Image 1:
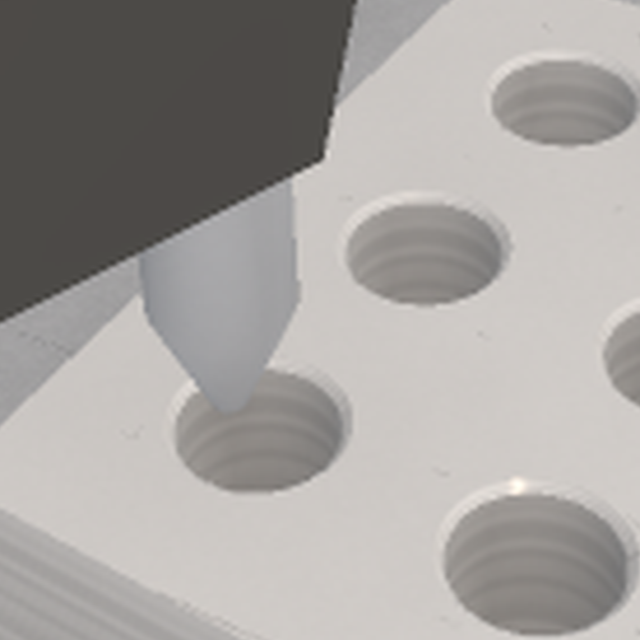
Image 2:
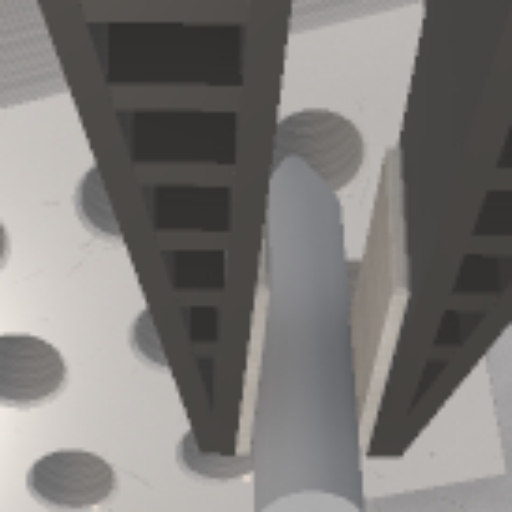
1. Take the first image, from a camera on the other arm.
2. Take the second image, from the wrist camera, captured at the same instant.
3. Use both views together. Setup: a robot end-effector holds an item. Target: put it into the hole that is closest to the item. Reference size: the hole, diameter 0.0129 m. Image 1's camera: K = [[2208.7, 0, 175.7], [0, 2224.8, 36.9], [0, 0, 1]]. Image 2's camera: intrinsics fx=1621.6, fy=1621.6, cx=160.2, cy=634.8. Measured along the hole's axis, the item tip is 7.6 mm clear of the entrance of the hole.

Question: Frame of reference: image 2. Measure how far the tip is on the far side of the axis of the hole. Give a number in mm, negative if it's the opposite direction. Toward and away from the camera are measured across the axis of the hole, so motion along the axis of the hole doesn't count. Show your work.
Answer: Image 2: tip at (292,165), hole at (312,158)
Image 1: tip at (229,399), hole at (257,422)
Let g be the gap along the axis, d the offset away from image 2's camera, and s the offset to the right in image 2
s ≈ -2.4 mm
In image 2 it looks 0.5 mm out along the axis: 0.59 g + 0.81 d + 0.01 s = 0.5
In image 1 it looks -1.9 mm across the axis (right is positive): 0.73 d - 0.68 s = -1.9
Solving: g = 7.5 mm, d = -4.8 mm
=> -4.8
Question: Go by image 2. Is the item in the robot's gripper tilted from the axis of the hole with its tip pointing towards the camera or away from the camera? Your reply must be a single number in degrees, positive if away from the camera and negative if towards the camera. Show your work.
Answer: If it were straight, the item would be seen about 36° from end-on
It's seen about 36° from end-on
Its tail end leans 36 - 36 = 0°
=> 0
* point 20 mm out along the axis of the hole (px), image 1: (242,217)
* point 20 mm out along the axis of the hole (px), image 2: (320,262)
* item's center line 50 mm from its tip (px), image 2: (306,466)
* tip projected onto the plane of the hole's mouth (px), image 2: (290,127)
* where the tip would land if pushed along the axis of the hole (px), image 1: (235,474)
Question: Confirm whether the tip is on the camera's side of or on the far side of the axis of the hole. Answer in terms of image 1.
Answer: camera's side
